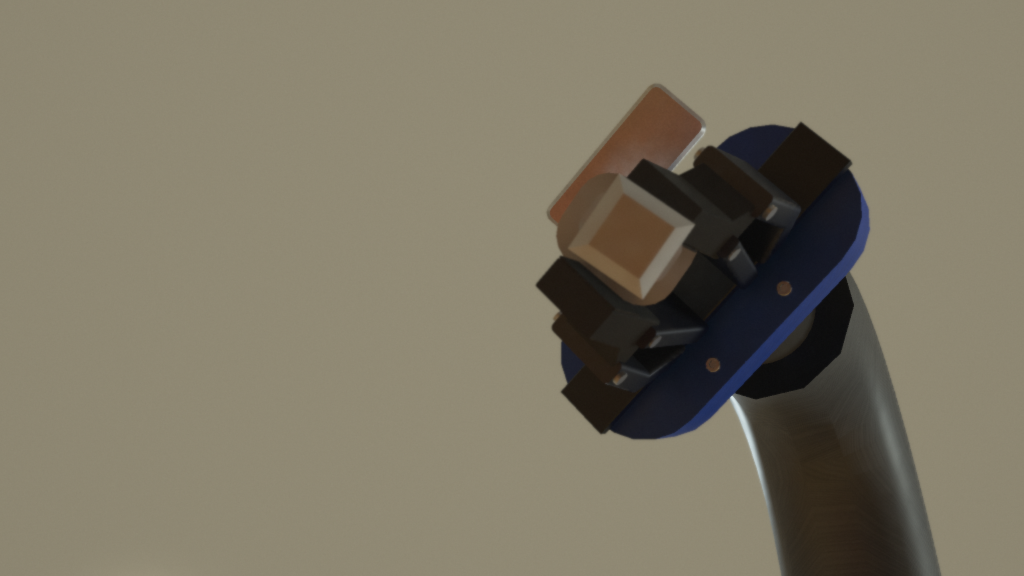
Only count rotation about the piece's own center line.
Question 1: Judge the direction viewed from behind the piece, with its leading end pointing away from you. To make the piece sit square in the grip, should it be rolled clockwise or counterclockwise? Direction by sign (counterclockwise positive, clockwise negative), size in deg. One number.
6
